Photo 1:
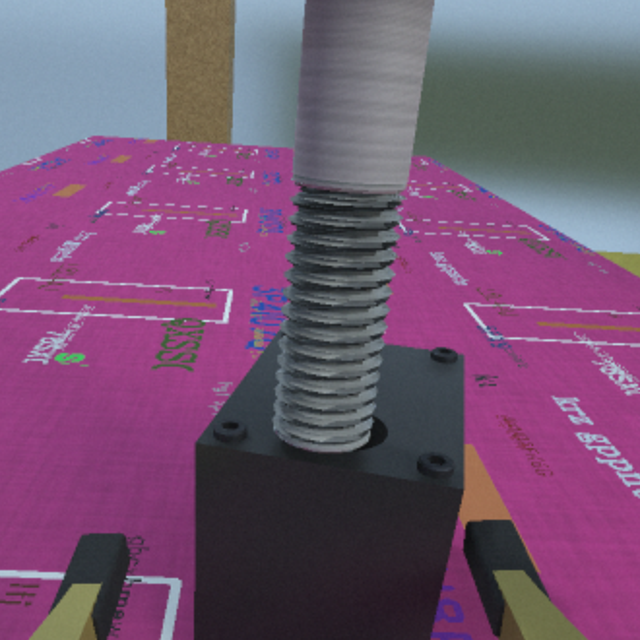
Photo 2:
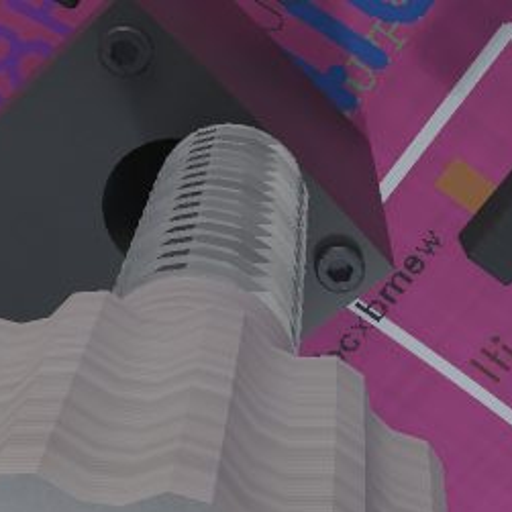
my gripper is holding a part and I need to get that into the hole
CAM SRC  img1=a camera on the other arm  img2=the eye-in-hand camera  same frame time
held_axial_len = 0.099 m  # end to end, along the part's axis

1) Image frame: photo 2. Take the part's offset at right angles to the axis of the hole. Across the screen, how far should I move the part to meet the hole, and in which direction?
7 mm to the left

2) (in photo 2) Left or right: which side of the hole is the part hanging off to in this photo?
right

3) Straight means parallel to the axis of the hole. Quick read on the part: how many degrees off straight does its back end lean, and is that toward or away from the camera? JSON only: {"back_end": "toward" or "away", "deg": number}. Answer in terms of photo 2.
{"back_end": "away", "deg": 1.6}

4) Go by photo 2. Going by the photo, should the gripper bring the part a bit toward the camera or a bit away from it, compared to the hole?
A bit away from the camera, 5 mm.
